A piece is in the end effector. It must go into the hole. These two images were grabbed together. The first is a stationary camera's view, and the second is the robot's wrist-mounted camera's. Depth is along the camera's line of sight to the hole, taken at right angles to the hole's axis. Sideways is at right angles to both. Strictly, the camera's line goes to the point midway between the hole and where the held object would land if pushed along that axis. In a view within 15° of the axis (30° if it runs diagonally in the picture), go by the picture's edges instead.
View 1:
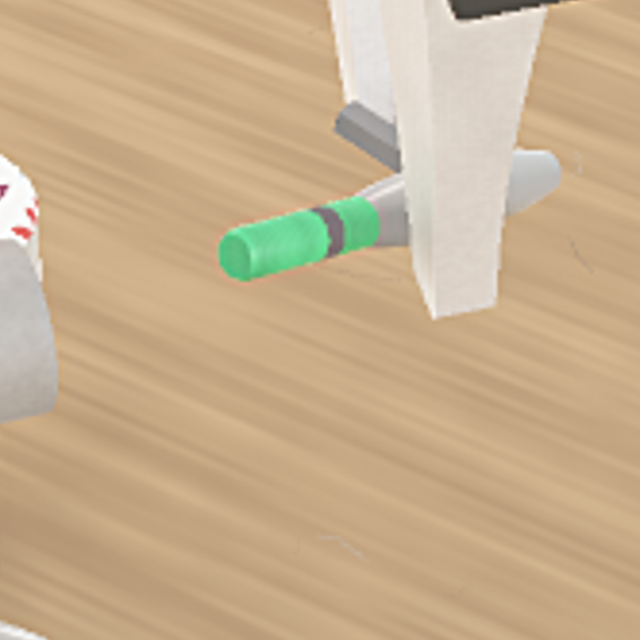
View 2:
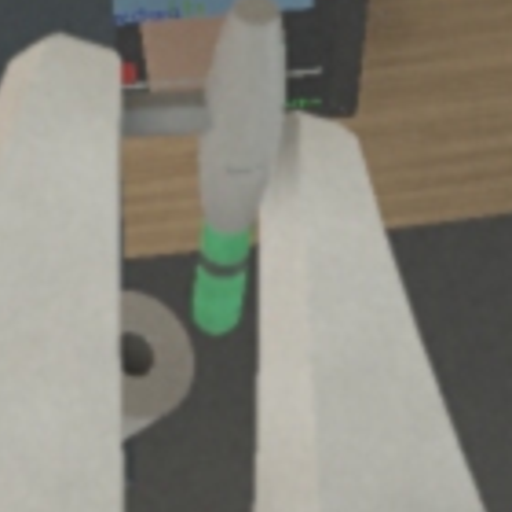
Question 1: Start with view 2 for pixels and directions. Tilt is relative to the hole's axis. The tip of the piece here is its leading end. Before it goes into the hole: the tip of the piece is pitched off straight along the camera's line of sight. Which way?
Away from the lens

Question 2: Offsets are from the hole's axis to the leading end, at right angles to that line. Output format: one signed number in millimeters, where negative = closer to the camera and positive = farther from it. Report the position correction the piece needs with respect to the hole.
1

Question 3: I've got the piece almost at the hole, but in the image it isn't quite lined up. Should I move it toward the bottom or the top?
top

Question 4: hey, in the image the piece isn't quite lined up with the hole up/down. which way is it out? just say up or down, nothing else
down

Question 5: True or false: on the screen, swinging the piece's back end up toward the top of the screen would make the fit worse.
True

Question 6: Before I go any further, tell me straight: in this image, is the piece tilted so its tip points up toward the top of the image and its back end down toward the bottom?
No
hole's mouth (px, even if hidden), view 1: (28, 325)
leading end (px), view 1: (234, 256)
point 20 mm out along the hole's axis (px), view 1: (287, 267)
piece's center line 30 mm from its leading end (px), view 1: (500, 183)
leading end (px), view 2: (215, 317)
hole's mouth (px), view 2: (134, 353)
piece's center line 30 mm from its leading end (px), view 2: (248, 66)
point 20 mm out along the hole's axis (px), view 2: (237, 276)
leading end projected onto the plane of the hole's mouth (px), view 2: (135, 374)
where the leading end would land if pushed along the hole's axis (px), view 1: (28, 301)

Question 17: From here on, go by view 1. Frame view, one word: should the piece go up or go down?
down

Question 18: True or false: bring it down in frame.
True
